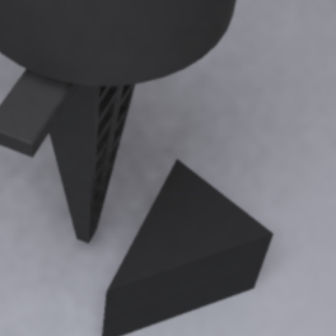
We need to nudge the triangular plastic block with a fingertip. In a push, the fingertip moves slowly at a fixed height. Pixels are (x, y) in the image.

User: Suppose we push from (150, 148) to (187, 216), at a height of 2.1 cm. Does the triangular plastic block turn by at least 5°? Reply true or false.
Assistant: true

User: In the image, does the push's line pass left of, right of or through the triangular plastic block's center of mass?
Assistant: Right of it

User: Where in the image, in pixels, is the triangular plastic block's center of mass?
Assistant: (180, 254)

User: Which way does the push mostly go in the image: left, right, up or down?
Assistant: down
